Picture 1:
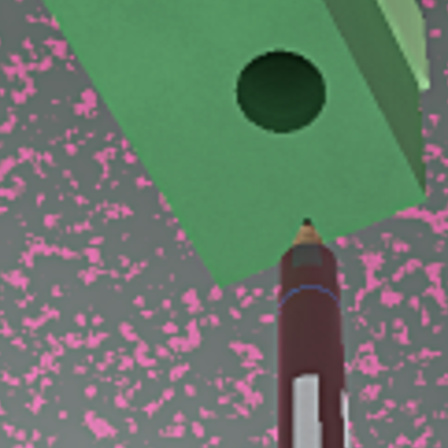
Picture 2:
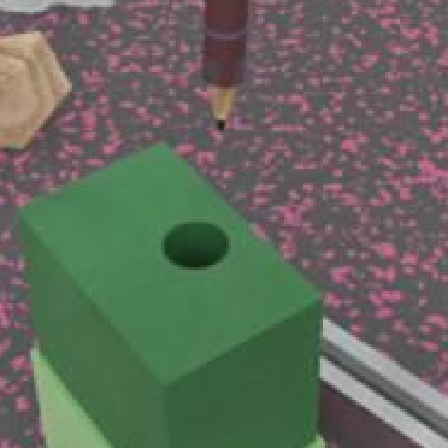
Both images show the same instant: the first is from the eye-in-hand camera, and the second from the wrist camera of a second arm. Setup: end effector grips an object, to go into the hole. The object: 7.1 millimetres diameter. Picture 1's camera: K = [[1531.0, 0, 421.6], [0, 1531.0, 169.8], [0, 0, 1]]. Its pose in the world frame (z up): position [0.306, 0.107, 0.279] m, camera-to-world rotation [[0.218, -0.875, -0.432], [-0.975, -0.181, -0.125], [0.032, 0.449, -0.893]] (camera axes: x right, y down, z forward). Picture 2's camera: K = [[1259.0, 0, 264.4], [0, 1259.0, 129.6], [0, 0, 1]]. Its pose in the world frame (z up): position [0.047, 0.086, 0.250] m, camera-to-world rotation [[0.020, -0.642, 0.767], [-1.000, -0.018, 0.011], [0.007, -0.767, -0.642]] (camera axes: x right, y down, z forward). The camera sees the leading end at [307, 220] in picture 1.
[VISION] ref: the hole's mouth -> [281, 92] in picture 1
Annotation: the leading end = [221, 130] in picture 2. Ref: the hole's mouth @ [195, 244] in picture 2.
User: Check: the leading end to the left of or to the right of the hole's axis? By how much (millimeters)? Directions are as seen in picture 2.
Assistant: 5.2 mm right
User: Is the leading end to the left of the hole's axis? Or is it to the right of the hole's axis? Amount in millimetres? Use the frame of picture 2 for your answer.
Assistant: 5.2 mm right
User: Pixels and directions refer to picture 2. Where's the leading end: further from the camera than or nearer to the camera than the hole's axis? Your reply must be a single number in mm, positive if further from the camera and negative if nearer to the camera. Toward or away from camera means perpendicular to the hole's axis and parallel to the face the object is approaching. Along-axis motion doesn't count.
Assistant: -3.3
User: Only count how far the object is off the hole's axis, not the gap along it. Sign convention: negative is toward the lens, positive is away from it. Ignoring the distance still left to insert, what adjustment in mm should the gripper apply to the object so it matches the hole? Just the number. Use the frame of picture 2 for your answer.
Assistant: 3.3
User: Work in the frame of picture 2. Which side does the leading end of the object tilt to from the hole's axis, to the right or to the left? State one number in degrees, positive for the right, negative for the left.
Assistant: -3
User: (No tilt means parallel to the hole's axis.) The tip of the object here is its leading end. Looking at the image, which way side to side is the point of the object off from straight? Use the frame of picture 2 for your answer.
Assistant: Left
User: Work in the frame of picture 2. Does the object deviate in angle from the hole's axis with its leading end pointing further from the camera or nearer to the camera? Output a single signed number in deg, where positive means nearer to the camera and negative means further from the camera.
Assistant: 1
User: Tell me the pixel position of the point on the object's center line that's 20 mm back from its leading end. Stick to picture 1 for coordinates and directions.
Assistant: [309, 303]
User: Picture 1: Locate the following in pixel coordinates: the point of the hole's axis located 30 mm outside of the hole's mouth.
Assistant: [268, 189]
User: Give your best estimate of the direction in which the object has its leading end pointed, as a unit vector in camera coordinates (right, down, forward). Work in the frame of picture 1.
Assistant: [-0.08, -0.44, 0.89]
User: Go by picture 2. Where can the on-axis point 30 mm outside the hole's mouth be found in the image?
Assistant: [190, 124]
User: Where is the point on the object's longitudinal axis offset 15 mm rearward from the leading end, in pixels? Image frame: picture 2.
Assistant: [223, 60]
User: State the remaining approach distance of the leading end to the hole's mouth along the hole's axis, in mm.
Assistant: 31.1 mm
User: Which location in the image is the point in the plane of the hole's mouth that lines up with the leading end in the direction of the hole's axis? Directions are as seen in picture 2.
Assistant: [223, 256]
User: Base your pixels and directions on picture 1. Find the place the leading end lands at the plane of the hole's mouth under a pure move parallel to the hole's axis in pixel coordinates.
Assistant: [315, 117]
